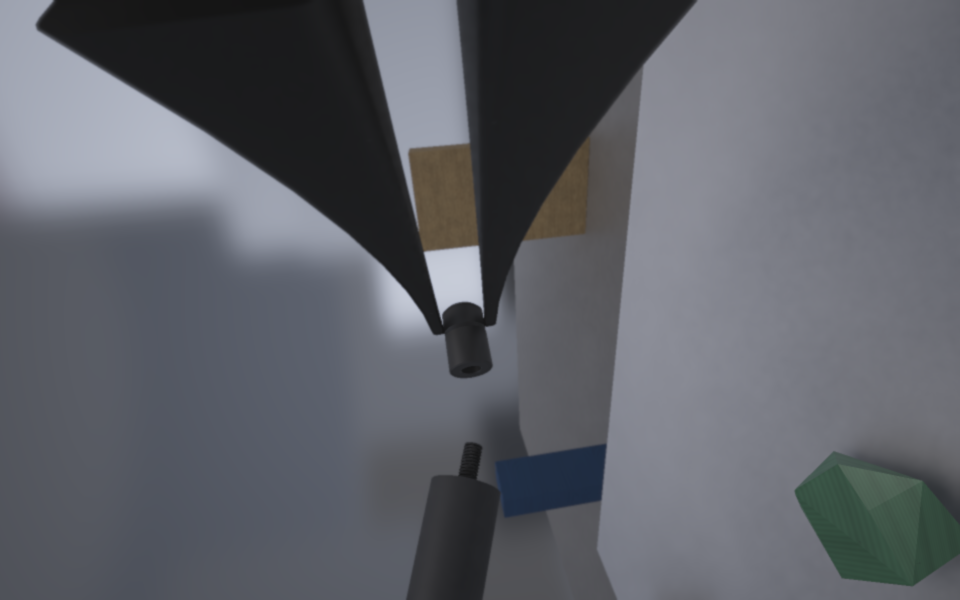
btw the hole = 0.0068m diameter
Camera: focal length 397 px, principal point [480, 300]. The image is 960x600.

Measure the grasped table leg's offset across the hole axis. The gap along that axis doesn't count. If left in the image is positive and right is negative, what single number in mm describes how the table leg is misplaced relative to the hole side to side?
+3 mm

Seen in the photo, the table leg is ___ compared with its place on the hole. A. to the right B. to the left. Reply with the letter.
B

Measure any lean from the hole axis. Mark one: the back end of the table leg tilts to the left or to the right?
left

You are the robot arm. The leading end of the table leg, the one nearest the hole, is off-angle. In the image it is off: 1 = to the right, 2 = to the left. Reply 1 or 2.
1

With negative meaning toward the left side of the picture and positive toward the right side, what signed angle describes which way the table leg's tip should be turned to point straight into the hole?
-19°

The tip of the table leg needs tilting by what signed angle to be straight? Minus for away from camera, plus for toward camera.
+8°
